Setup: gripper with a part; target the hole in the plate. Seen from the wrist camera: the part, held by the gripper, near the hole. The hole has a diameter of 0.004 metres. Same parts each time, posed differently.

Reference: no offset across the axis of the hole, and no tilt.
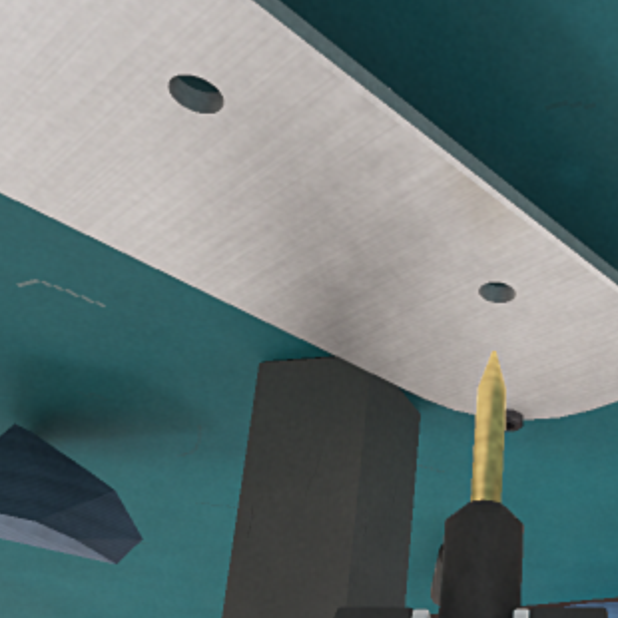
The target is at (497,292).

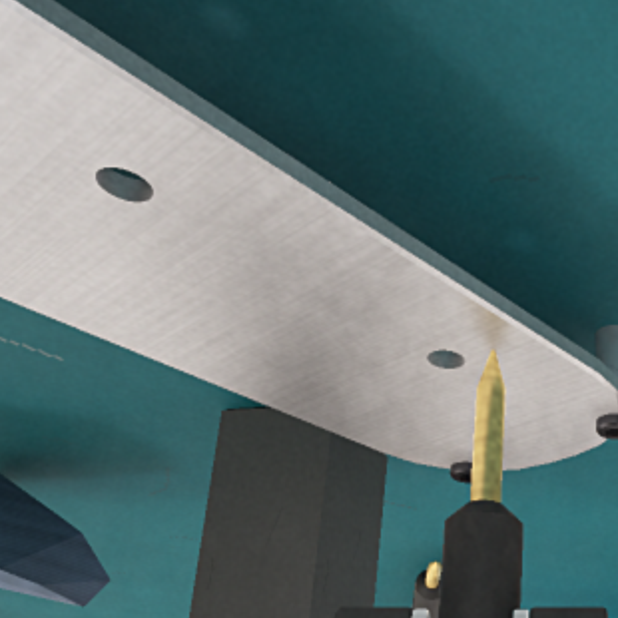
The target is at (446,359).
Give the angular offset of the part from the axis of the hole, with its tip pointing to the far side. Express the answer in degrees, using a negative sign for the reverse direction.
0
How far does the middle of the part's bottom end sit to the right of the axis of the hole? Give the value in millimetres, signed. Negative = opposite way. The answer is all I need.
+4.8
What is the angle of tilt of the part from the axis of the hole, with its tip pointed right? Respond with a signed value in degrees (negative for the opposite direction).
0
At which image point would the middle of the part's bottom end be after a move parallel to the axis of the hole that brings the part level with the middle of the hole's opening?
(493,349)

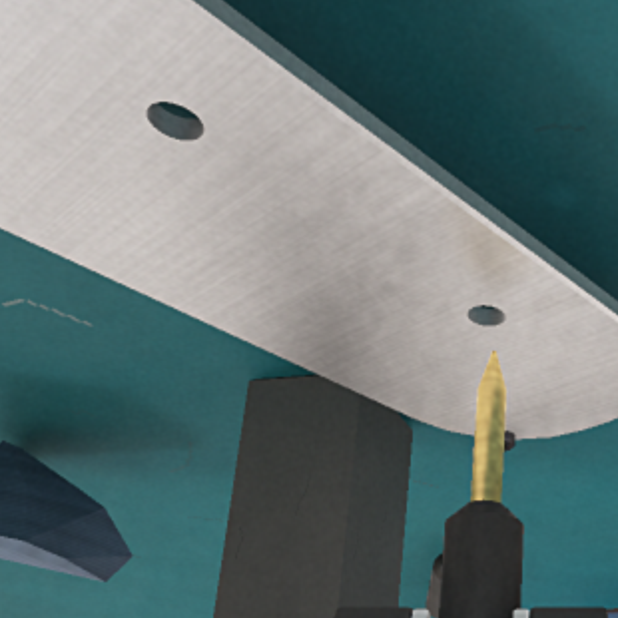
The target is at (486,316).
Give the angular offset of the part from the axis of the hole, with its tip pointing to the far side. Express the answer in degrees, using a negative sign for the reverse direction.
0
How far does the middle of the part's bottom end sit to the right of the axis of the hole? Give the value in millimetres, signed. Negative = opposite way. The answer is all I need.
+1.0
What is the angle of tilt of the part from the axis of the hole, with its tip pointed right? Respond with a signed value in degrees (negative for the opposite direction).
0
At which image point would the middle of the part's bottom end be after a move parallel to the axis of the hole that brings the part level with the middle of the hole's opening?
(496,318)

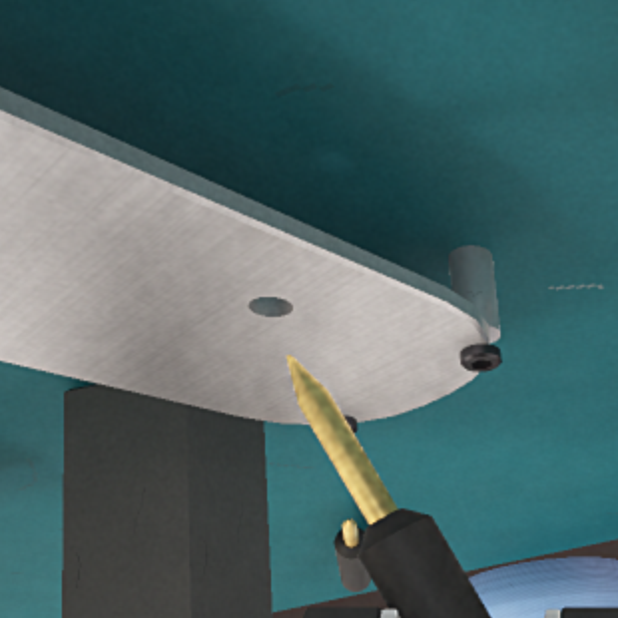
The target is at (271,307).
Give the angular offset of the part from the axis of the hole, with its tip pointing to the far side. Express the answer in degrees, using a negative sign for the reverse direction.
-7
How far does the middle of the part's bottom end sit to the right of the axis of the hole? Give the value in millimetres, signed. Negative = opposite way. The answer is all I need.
+1.3
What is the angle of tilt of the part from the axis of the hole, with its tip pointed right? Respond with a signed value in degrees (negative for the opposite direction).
-26
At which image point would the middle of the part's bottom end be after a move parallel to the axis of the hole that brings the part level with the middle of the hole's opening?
(285,293)

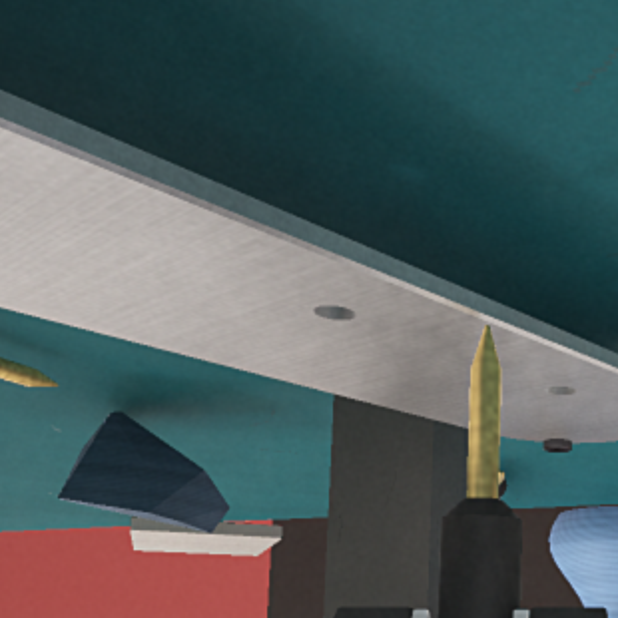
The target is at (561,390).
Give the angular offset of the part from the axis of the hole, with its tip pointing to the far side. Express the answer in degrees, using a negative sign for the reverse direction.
0
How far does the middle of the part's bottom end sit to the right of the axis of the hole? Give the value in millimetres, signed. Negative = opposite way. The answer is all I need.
-8.2
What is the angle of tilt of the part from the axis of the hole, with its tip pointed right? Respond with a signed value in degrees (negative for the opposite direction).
0
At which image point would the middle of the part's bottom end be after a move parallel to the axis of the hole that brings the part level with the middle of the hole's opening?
(487,318)

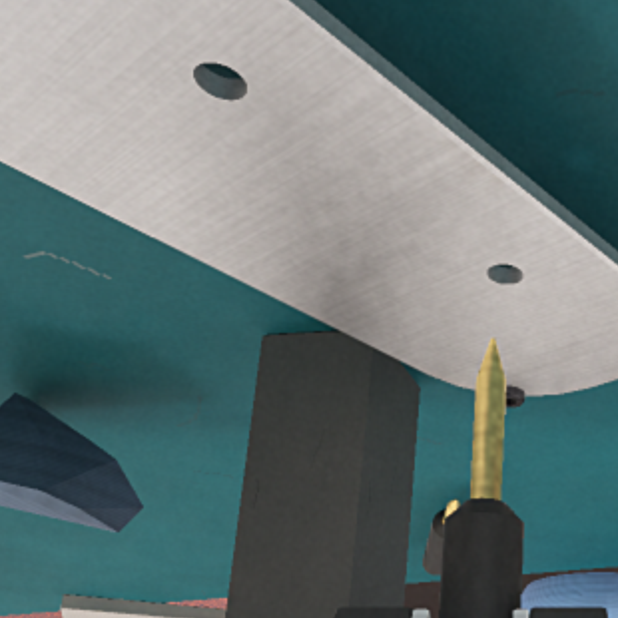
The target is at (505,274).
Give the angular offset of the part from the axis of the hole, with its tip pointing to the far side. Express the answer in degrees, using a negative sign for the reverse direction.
-3
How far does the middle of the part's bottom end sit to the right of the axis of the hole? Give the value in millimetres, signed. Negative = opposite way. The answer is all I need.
-0.9
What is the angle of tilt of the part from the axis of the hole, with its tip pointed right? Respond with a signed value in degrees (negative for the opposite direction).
0
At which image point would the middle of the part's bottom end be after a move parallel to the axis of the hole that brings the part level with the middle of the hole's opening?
(497,249)
